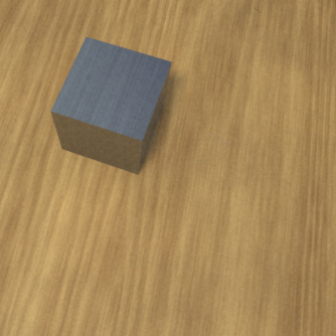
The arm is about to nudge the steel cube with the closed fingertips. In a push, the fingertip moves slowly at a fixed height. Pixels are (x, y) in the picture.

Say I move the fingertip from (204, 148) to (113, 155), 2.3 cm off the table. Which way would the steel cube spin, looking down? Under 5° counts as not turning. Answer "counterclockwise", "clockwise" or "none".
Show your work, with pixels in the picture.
In the picture, it goes mostly left.
The center of mass is at (113, 108). Projected to the push's height, it's at (113, 102).
The push's line passes below the center of mass.
Pushing left, below the center of mass, turns it clockwise.
Answer: clockwise
